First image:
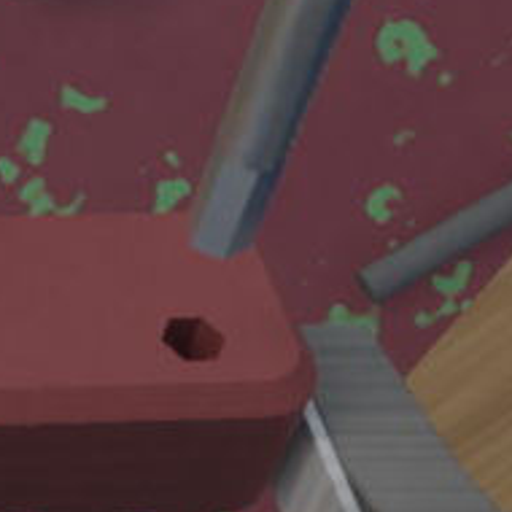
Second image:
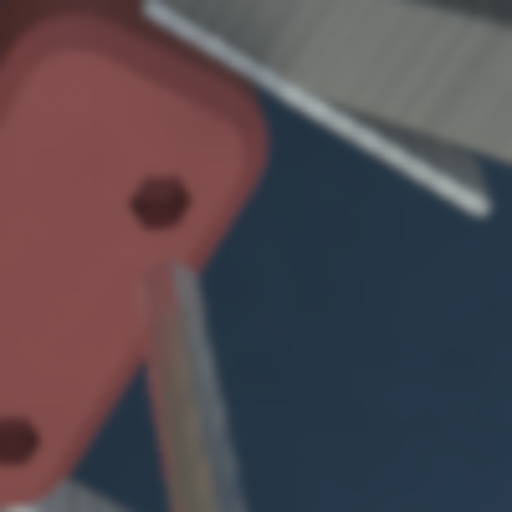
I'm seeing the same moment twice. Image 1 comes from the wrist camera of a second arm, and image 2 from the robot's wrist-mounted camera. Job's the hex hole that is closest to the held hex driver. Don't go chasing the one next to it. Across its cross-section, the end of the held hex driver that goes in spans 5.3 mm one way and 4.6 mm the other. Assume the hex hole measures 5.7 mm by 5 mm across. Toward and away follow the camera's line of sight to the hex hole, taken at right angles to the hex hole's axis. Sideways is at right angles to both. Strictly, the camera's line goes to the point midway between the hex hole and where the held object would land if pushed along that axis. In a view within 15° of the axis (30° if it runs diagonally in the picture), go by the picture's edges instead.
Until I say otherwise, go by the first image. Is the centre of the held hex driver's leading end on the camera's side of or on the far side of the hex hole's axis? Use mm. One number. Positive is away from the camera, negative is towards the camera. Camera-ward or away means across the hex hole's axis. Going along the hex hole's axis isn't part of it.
-1.2

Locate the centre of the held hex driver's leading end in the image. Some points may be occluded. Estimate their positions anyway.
(215, 238)

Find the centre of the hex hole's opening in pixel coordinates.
(193, 338)

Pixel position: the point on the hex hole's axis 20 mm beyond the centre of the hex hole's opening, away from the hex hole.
(257, 170)

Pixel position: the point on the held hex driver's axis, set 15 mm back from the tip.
(271, 97)

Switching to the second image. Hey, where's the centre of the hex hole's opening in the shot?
(160, 202)

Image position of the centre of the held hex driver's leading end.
(165, 285)

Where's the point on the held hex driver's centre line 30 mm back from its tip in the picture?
(199, 457)

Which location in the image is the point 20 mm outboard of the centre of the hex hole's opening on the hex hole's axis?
(176, 303)

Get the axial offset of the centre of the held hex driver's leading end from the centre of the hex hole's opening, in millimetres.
13.0 mm

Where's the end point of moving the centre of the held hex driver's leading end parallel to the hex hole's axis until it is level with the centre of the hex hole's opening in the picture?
(155, 220)

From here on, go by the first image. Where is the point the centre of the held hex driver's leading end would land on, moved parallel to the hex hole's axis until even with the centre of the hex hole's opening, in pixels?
(176, 343)
